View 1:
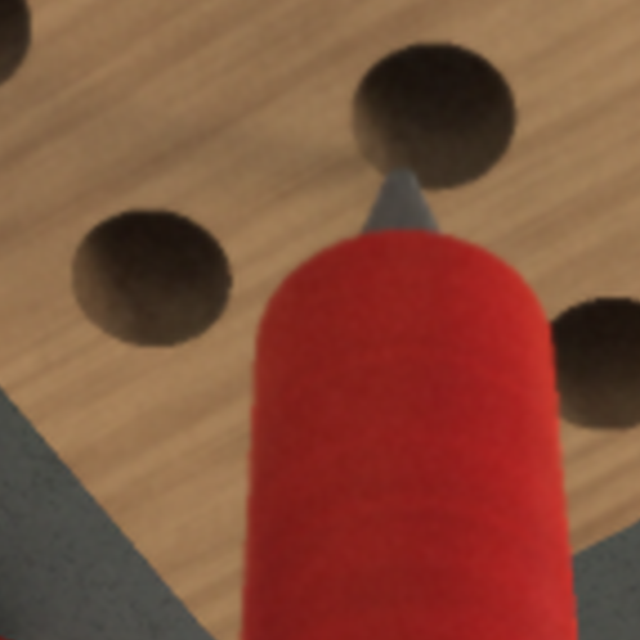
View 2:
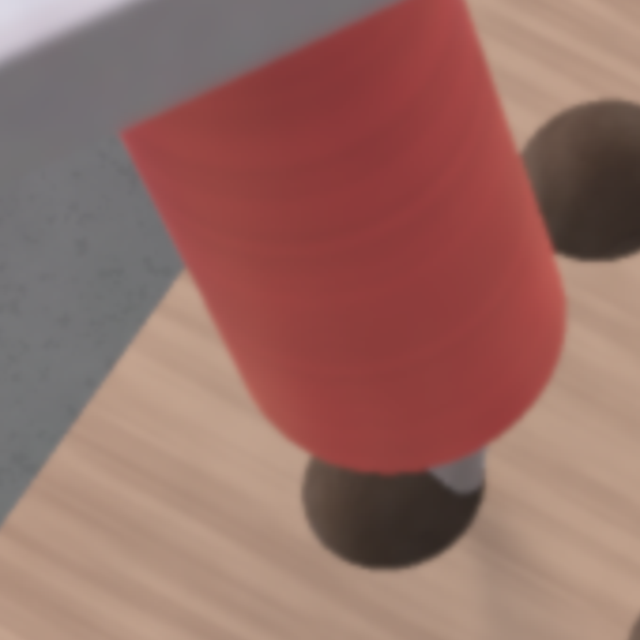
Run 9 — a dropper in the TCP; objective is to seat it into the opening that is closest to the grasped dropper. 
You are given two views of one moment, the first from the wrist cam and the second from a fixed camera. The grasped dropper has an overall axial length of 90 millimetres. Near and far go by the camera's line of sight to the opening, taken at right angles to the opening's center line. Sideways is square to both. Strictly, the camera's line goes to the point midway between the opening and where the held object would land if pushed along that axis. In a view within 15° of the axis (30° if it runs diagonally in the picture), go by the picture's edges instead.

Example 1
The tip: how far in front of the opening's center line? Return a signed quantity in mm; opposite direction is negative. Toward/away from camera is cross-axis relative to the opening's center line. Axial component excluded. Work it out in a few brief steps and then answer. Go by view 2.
View 2: tip at (465, 476), opening at (393, 485)
View 1: tip at (400, 181), opening at (433, 117)
Let g be the gap along the axis, d the offset away from view 2's camera, and s the offset to the right in view 2
s ≈ 3.4 mm
In view 2 it looks -1.5 mm out along the axis: 0.45 g + 0.89 d - 0.01 s = -1.5
In view 1 it looks -2.0 mm across the axis (right is positive): 1.0 d + 0.08 s = -2.0
Solving: g = 1.2 mm, d = -2.3 mm
=> 2.3
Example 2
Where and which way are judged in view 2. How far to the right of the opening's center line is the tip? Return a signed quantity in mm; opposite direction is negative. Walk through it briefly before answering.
Tip at (465, 476), opening at (393, 485)
Gap along the axis ≈ 1.2 mm
Pushed straight in, it lands at (470, 485)
Its miss has a component of 65.7 px to the right
Scale that way ≈ 19.13 px/mm
Offset = 65.7 / 19.13 = 3.4 mm
=> 3.4
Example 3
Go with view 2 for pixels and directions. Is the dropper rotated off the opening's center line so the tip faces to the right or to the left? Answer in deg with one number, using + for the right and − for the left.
-4
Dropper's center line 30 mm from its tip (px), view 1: (406, 498)
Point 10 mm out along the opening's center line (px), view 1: (433, 200)
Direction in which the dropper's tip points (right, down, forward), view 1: [-0.02, -0.57, 0.82]
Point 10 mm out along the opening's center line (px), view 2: (345, 409)
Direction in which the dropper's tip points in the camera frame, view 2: [0.00, 0.37, 0.93]
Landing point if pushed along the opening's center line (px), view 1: (400, 171)
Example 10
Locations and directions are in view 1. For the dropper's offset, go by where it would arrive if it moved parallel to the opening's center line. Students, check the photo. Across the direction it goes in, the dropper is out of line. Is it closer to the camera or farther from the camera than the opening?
Farther
